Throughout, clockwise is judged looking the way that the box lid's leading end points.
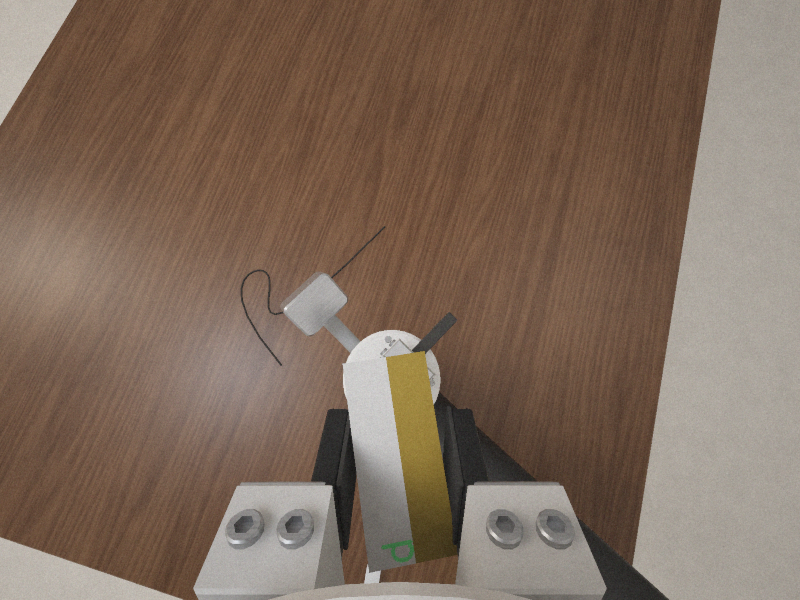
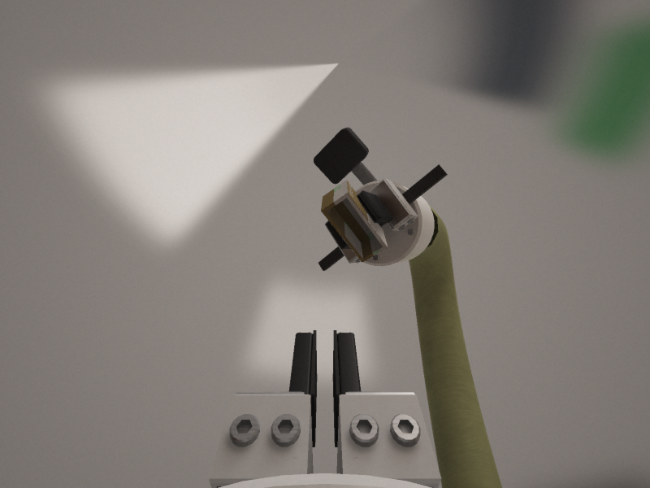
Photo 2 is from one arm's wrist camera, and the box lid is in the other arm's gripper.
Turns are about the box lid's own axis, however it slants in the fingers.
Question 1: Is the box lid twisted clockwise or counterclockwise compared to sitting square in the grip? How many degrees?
8.8° counterclockwise
